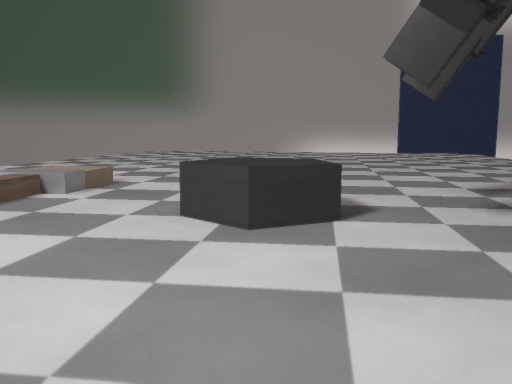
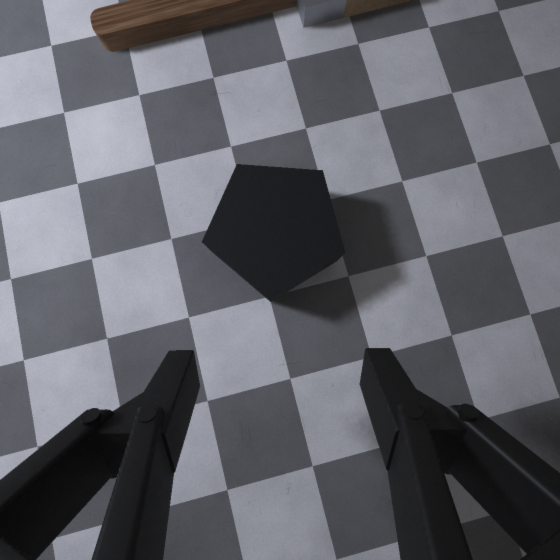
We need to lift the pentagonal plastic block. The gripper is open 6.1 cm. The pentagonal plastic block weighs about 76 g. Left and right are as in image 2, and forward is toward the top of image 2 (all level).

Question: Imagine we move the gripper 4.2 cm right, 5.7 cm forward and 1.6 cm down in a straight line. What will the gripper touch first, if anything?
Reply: Nothing
